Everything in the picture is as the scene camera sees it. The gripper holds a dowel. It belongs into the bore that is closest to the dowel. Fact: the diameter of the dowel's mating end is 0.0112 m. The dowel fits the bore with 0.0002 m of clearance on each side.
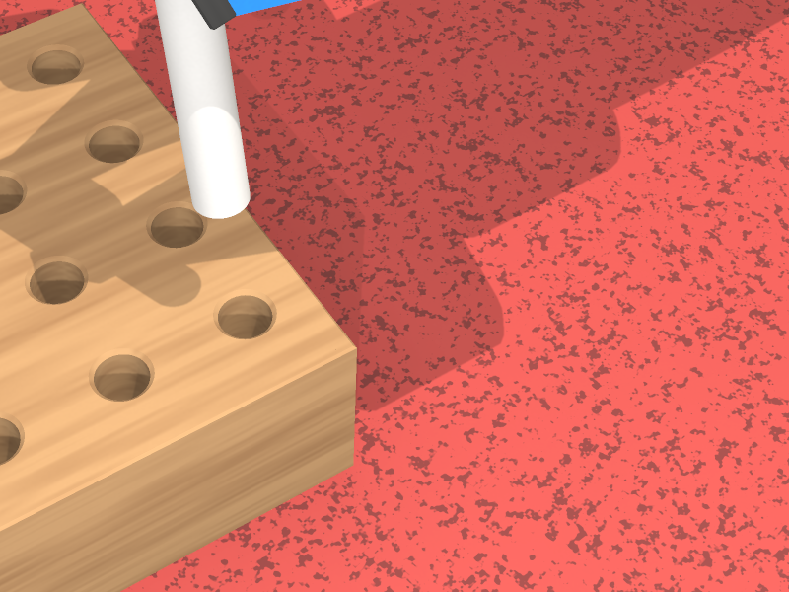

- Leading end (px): (221, 200)
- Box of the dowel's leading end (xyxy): [196, 182, 247, 218]
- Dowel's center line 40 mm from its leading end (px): (194, 37)
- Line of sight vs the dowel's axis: 46.3 degrees
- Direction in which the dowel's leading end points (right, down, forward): [0.04, 0.67, 0.74]
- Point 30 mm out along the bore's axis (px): (239, 221)
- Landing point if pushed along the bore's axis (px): (229, 318)
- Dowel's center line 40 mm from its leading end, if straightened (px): (211, 49)
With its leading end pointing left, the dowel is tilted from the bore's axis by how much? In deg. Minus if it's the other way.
-4.1
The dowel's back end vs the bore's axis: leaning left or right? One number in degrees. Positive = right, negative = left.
-4.1
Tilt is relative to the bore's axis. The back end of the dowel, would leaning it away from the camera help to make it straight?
No
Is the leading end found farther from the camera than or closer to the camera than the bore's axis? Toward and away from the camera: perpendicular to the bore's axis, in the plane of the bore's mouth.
Closer
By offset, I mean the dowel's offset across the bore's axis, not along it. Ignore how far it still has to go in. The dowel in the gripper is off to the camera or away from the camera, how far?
To the camera, 0.9 mm.
